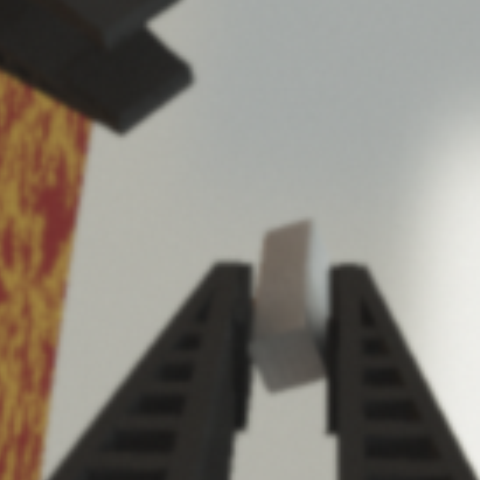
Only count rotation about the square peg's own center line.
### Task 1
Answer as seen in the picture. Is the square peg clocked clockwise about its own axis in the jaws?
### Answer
no
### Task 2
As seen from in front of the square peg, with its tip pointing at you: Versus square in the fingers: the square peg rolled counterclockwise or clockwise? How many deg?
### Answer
20° clockwise
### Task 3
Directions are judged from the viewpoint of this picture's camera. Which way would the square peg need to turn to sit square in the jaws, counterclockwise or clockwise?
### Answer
clockwise
